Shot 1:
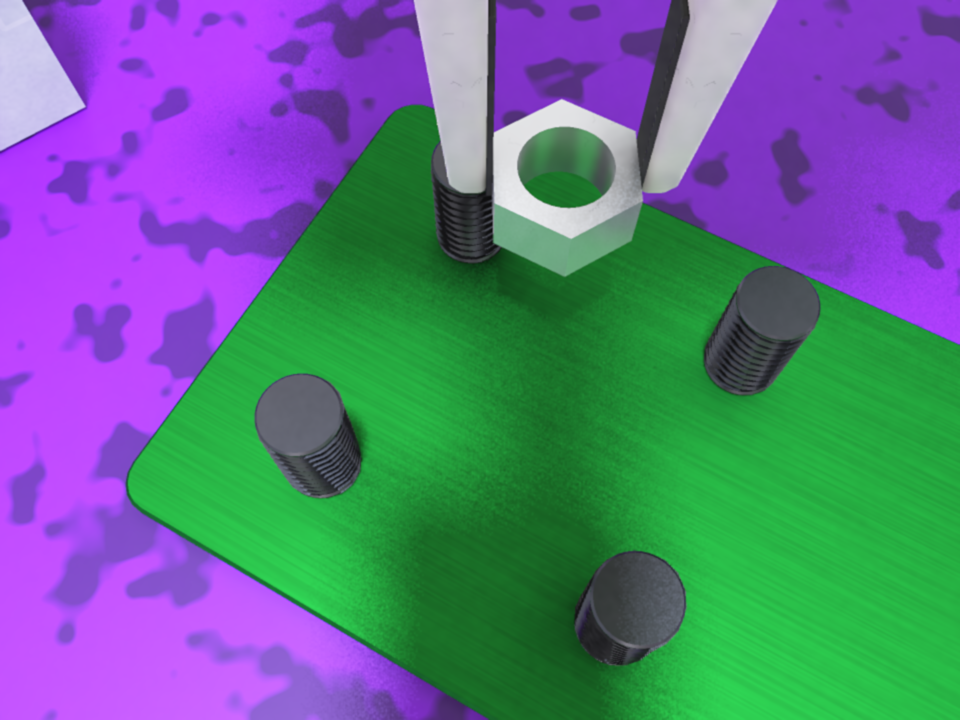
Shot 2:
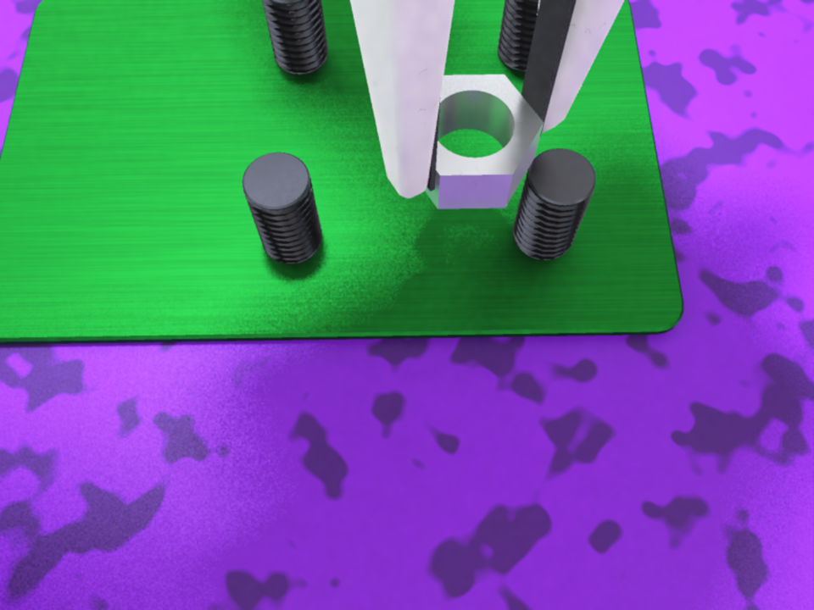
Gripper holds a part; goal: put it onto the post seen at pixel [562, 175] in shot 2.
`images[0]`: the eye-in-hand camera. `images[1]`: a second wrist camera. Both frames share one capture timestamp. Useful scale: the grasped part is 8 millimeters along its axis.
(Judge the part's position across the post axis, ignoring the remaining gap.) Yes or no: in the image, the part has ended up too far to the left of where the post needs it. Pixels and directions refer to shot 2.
Yes
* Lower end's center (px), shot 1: (560, 209)
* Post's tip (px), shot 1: (469, 159)
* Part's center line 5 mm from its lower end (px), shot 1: (563, 184)
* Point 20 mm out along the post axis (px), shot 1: (467, 41)
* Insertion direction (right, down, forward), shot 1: [0.00, 0.41, 0.91]
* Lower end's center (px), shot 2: (468, 160)
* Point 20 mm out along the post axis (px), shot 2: (593, 80)
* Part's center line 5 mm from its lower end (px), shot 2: (471, 139)
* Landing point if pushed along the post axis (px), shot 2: (467, 165)
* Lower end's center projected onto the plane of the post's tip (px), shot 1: (559, 215)
